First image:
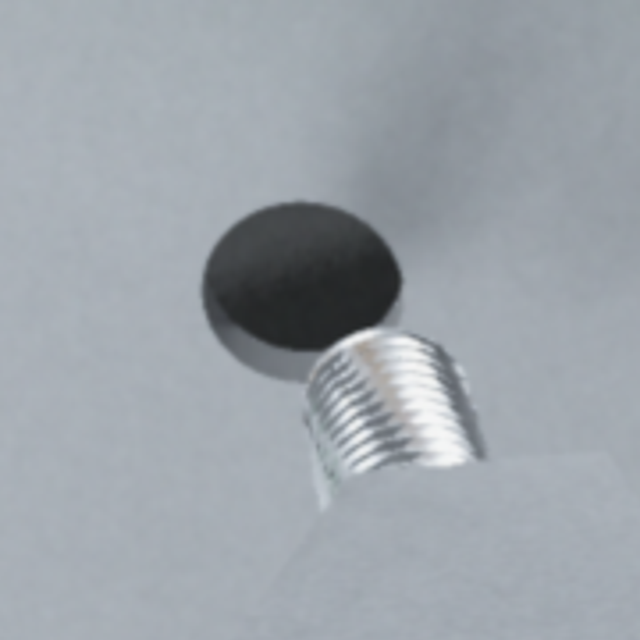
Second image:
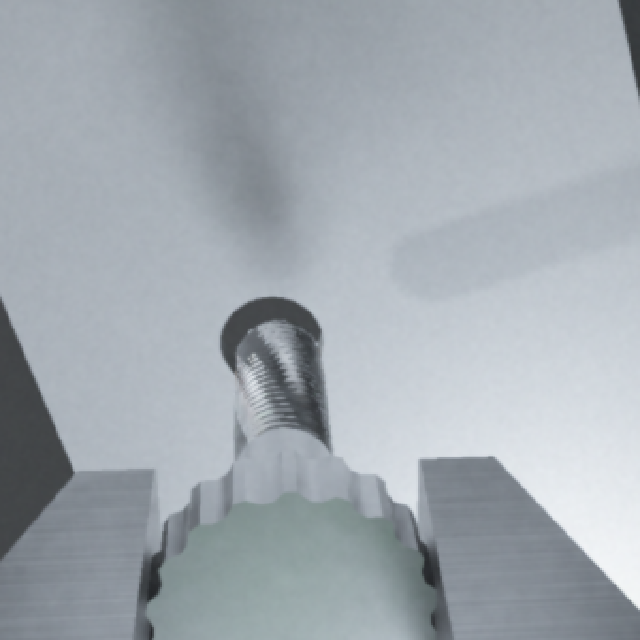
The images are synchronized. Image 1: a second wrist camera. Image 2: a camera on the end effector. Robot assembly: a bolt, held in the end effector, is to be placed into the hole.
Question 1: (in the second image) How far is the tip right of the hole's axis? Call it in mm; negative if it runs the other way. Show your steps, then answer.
Tip at (278, 359), hole at (271, 342)
Gap along the axis ≈ 8.3 mm
Pushed straight in, it lands at (277, 304)
Its miss has a component of 6.2 px right
Scale that way ≈ 13.9 px/mm
Offset = 6.2 / 13.9 = 0.4 mm
=> 0.4

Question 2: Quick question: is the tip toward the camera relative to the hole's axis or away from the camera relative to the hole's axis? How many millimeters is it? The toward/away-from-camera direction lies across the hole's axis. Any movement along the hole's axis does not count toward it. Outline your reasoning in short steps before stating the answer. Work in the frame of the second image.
The second image: tip at (278, 359), hole at (271, 342)
The first image: tip at (384, 400), hole at (303, 293)
Let g be the gap along the axis, d the offset away from the second image's camera, and s the offset to the right in the second image
s ≈ 0.4 mm
In the second image it looks 1.2 mm out along the axis: 0.47 g + 0.88 d = 1.2
In the first image it looks 3.2 mm across the axis (right is positive): -0.98 d + 0.18 s = 3.2
Solving: g = 8.5 mm, d = -3.2 mm
=> toward, 3.2 mm

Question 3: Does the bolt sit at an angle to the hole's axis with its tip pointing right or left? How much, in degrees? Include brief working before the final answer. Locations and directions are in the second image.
Tip at (278, 359)
30 mm back along its center line: (290, 571)
If it were straight, that would be at (284, 634)
The difference has a component of 7.1 px right
At about 19.19 px/mm, that's 7.1 / 19.19 = 0.4 mm
Its tail end leans asin(0.4 / 30) = 1° that way, so its tip points left
=> left, 1 deg

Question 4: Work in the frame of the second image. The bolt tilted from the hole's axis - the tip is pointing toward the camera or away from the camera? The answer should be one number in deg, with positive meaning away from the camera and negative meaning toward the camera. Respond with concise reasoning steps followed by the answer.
If it were straight, the bolt would be seen about 29° from end-on
It's seen about 21° from end-on
Its tail end leans 29 - 21 = 8° toward the camera, so its tip points away from the camera
=> 8
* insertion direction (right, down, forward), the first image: [-0.09, -0.46, 0.88]
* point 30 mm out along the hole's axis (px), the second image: (275, 589)
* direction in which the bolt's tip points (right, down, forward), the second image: [-0.11, -0.34, 0.93]
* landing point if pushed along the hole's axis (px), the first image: (388, 298)

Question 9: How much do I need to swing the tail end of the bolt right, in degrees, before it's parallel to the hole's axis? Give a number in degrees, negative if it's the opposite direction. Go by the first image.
-7
